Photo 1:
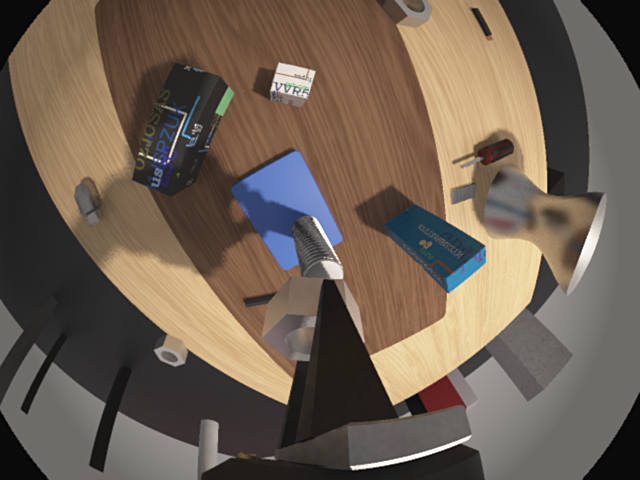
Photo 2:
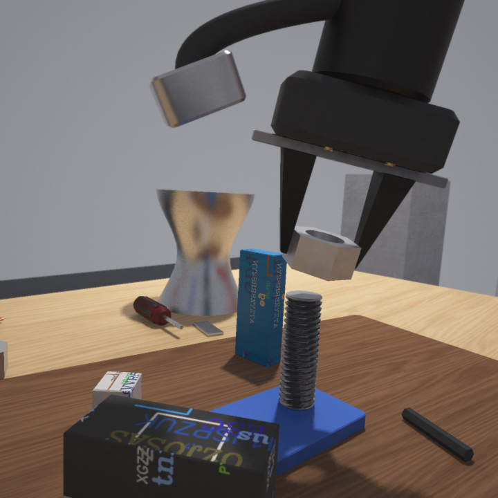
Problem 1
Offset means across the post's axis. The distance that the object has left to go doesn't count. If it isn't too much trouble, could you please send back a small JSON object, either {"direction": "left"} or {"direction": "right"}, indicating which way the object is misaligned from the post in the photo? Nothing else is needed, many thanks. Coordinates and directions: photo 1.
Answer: {"direction": "left"}

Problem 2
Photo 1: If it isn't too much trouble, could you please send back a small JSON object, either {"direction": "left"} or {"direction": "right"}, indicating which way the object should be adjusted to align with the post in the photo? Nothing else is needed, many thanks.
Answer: {"direction": "right"}

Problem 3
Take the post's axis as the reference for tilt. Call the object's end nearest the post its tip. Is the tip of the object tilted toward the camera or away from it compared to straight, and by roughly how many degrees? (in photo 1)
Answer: Toward the camera, 5.9°

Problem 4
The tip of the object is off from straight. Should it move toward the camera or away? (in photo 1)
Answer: away

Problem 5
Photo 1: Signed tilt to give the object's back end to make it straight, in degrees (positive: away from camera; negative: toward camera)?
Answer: -5.9°

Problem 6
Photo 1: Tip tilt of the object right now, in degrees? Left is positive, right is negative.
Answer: -11.8°
